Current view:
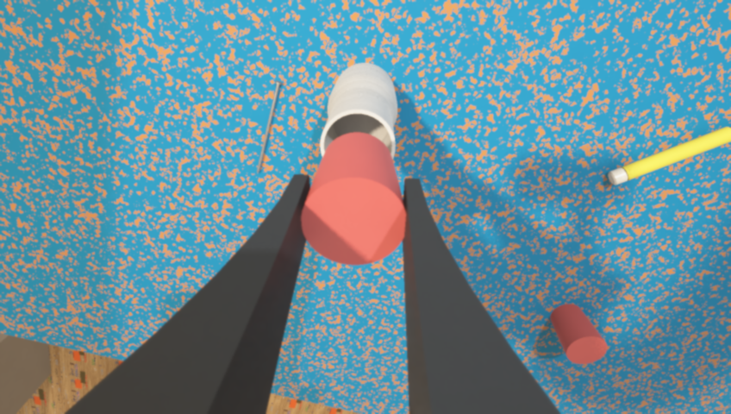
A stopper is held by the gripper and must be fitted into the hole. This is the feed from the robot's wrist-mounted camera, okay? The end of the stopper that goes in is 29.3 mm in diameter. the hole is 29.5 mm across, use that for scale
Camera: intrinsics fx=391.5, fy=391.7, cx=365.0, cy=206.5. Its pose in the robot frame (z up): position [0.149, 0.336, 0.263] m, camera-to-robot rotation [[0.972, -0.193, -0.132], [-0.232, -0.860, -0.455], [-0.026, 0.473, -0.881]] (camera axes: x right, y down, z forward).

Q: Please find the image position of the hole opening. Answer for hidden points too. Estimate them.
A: (357, 147)

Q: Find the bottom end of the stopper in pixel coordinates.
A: (357, 166)

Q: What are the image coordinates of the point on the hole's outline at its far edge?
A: (354, 178)

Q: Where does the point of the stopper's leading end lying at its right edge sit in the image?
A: (392, 170)

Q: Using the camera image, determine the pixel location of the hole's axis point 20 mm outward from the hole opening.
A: (355, 164)

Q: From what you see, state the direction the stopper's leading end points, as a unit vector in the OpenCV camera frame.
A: [0.01, -0.53, 0.85]

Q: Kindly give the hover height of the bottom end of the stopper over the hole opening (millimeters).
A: 24 mm

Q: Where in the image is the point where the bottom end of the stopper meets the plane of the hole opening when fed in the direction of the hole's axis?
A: (360, 145)

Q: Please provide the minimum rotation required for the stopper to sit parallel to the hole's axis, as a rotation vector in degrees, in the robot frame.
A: [-4, 0, 0]

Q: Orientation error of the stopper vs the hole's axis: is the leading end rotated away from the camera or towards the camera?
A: Towards

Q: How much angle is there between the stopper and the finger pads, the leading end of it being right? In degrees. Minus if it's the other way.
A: -2

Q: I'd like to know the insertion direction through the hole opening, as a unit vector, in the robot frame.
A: [0.00, 0.00, -1.00]

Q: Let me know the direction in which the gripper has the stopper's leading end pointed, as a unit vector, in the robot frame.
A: [0.00, 0.07, -1.00]

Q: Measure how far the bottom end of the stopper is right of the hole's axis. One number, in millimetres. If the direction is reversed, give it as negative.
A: 1

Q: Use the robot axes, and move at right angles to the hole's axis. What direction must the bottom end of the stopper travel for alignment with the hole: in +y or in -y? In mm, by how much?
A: -y, 1 mm

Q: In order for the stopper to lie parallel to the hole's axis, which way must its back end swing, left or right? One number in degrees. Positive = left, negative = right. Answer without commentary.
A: 1

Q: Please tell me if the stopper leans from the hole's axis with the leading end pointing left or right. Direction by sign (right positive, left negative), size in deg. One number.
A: -1

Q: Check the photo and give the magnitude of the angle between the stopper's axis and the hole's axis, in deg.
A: 4°
